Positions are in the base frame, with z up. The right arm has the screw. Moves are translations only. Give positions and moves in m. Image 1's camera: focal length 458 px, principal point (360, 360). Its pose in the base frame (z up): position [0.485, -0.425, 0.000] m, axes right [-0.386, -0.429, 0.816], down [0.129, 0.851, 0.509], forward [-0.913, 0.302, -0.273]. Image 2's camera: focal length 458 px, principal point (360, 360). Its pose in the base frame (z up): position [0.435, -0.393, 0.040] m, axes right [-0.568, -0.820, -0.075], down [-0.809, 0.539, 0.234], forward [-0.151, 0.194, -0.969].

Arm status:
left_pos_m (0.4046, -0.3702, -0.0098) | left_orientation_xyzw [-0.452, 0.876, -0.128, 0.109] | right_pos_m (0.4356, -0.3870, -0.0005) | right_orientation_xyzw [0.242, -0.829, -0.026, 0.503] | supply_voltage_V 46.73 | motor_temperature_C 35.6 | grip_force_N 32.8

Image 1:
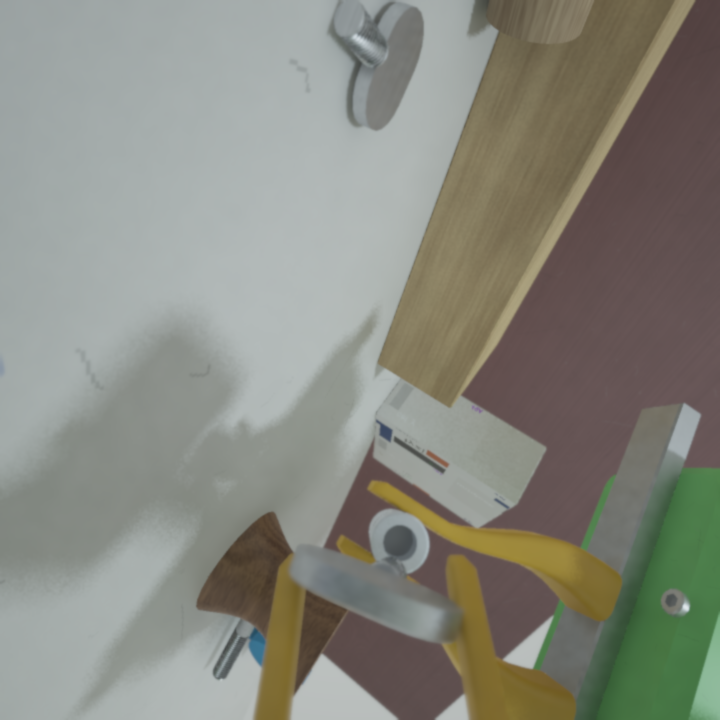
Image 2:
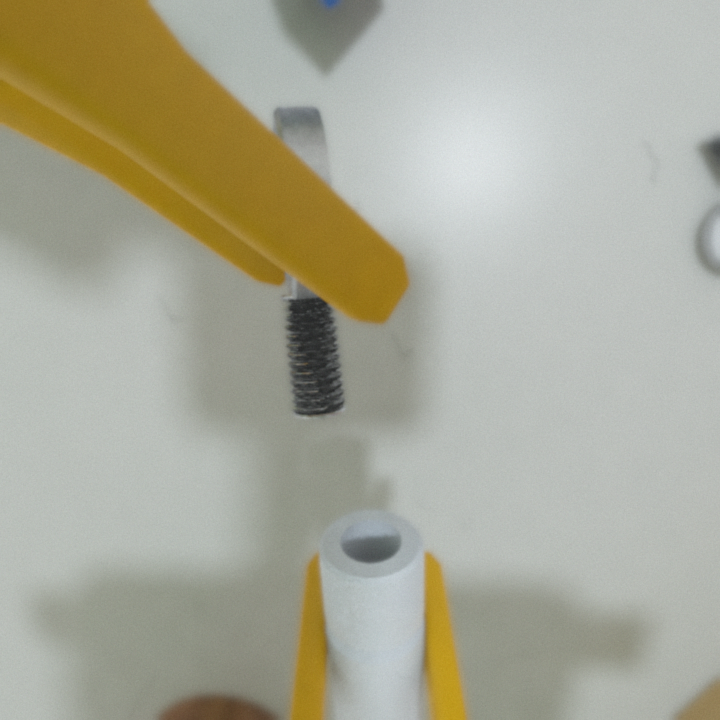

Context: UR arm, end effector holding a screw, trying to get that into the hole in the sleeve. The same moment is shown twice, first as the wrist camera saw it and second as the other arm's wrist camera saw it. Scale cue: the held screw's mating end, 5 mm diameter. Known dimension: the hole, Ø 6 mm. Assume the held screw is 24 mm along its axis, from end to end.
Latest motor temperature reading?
35.6 C
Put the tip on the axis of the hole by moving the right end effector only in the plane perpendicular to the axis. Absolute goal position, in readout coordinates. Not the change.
(0.4334, -0.3904, -0.0002)
